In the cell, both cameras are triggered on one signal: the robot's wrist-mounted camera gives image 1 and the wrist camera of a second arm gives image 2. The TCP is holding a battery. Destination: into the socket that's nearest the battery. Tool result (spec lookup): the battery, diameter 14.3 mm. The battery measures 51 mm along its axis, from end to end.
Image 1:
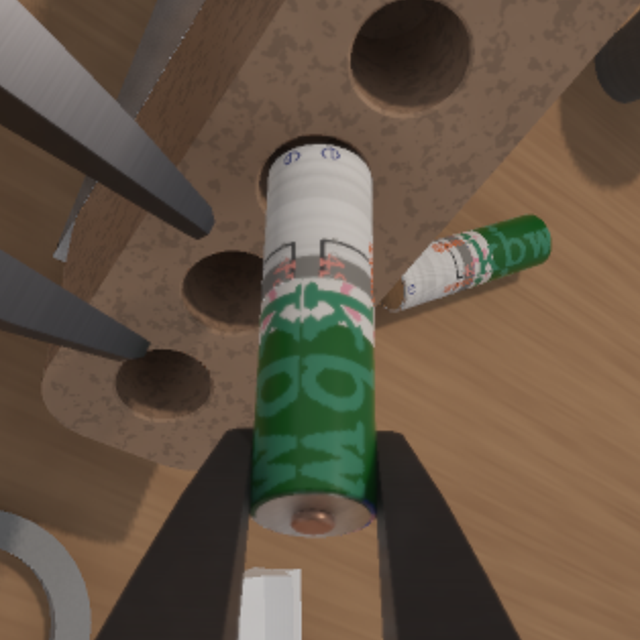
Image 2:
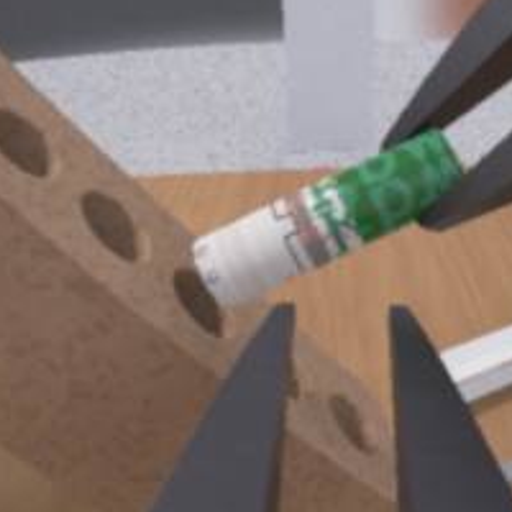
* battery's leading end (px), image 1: (320, 178)
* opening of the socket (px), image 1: (314, 187)
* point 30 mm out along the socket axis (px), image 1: (333, 313)
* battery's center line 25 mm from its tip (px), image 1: (316, 329)
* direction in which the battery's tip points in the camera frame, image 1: [0.01, -0.86, 0.52]
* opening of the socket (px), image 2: (204, 302)
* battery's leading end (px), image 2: (210, 276)
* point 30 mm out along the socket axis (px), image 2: (319, 206)
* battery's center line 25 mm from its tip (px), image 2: (330, 219)
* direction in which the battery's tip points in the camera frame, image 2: [-0.90, 0.43, -0.01]
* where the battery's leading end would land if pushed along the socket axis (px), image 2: (187, 296)
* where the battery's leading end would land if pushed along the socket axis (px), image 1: (316, 156)
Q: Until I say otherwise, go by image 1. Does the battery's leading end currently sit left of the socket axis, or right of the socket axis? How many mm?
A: 0.9 mm right
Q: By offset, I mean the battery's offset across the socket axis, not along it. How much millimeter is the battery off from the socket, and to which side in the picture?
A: 0.9 mm to the right
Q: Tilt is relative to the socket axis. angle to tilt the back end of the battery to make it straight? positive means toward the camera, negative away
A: +17°
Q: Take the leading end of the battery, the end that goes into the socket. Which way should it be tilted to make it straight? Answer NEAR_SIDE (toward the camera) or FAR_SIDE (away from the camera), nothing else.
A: FAR_SIDE
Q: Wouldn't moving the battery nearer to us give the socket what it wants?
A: No
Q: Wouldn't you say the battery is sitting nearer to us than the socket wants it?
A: Yes
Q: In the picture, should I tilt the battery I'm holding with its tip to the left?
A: Yes
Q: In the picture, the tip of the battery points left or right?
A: right
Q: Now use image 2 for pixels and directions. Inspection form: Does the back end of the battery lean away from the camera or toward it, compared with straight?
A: The back end leans 12° away from the camera.
